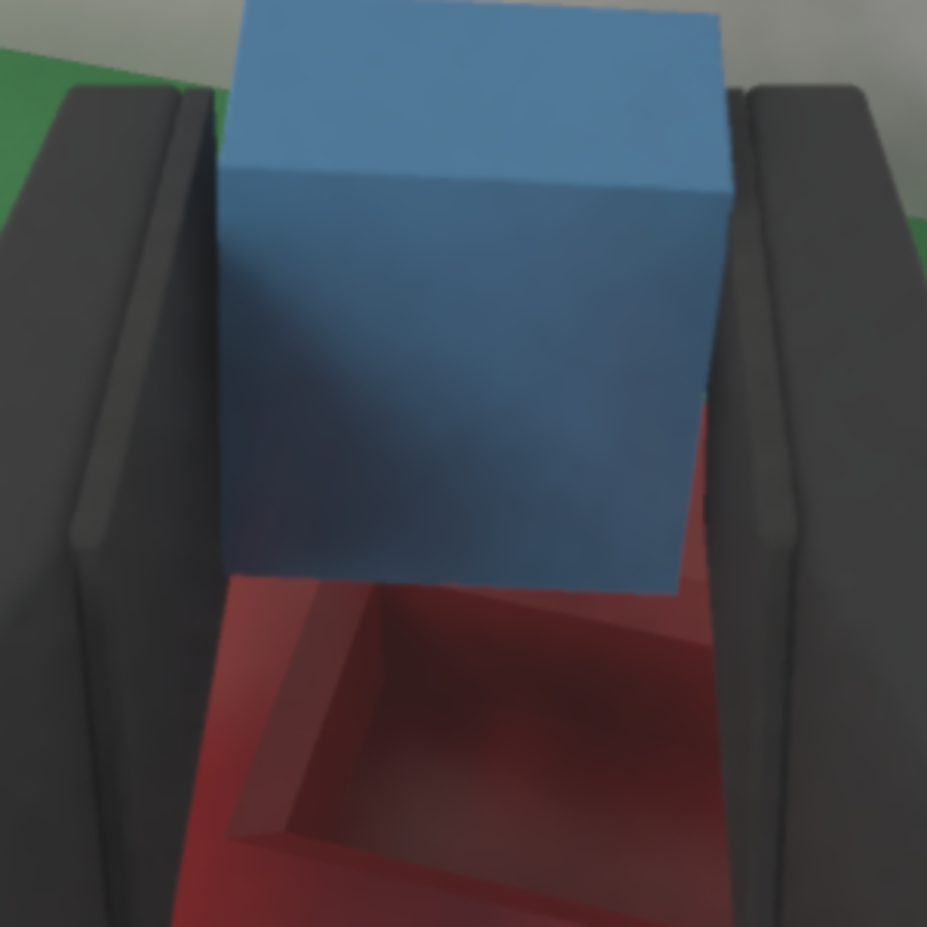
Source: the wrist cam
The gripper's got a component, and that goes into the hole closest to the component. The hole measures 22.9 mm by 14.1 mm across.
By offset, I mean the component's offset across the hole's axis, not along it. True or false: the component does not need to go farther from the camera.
True
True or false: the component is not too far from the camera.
False
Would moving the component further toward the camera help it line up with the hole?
Yes
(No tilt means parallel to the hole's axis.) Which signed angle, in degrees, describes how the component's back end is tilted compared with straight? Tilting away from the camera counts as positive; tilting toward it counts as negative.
+4°
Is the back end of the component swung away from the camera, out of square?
Yes
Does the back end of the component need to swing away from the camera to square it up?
No
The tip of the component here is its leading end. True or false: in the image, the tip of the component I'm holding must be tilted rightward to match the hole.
True
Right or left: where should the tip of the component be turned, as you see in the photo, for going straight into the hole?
right
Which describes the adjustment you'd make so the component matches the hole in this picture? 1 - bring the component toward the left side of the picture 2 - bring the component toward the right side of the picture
2
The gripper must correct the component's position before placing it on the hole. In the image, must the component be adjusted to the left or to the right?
To the right
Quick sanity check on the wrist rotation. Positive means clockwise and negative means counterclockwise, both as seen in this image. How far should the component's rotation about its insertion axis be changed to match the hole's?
14°
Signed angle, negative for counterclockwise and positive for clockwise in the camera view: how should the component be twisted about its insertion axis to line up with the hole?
14°
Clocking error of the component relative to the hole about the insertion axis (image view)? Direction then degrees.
CCW 14 deg
